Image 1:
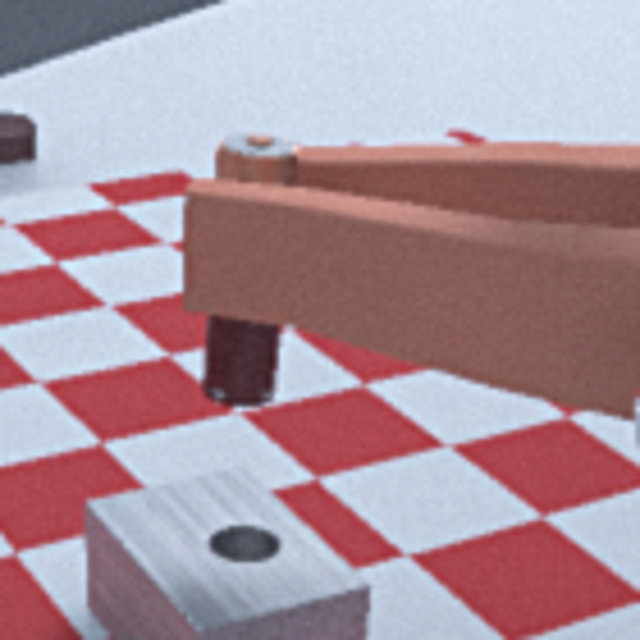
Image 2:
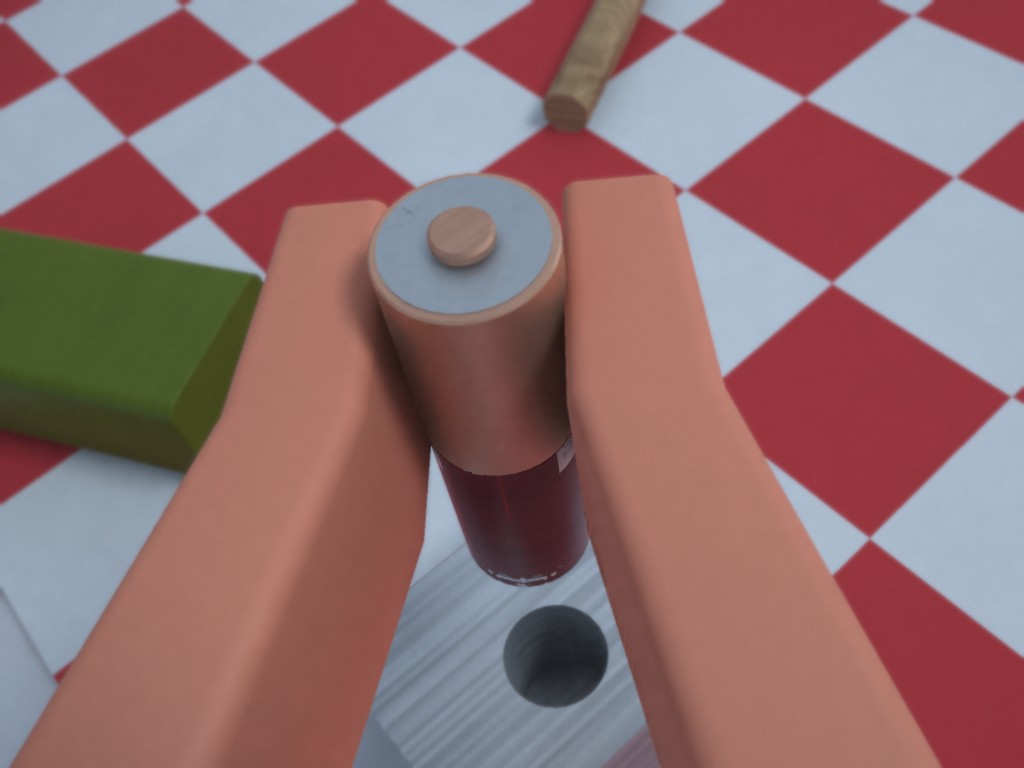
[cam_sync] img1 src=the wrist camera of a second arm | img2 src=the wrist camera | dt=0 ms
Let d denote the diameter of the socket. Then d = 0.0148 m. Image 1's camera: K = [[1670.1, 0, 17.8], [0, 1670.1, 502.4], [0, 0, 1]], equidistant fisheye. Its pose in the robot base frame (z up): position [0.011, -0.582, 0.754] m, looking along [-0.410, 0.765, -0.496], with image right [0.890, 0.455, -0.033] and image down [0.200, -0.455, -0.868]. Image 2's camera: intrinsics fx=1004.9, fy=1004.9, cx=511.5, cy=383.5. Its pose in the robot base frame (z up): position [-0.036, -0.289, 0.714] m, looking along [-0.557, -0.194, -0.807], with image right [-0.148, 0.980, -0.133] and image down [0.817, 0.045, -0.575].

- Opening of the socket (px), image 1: (244, 543)
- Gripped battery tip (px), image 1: (238, 393)
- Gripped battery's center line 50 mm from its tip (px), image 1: (259, 144)
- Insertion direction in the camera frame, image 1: [0.03, 0.87, 0.50]
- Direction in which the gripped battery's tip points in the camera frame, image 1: [-0.02, 0.87, 0.49]
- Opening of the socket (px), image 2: (555, 654)
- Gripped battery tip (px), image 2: (528, 528)
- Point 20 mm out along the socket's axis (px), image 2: (539, 596)
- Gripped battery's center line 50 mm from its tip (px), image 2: (462, 241)
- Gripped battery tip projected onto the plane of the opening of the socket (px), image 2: (556, 637)
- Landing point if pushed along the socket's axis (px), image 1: (233, 541)

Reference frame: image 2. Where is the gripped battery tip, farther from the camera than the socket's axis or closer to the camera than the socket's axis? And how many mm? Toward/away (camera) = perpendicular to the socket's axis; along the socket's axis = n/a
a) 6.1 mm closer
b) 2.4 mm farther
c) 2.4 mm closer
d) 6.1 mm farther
b

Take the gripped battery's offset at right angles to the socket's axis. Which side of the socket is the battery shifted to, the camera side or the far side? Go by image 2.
The far side, 2.4 mm.

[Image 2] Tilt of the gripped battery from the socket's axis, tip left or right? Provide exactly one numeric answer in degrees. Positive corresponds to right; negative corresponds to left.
-1

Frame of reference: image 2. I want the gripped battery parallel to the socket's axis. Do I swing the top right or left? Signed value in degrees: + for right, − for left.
-1

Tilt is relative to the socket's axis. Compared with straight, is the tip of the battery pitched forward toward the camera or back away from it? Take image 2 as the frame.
The tip is pitched back away from the camera.

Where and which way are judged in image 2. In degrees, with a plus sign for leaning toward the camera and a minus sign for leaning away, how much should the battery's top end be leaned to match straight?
-3°

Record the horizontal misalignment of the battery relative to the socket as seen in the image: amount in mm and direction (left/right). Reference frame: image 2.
0.8 mm right

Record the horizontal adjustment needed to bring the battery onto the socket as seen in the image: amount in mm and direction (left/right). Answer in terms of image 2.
0.8 mm left
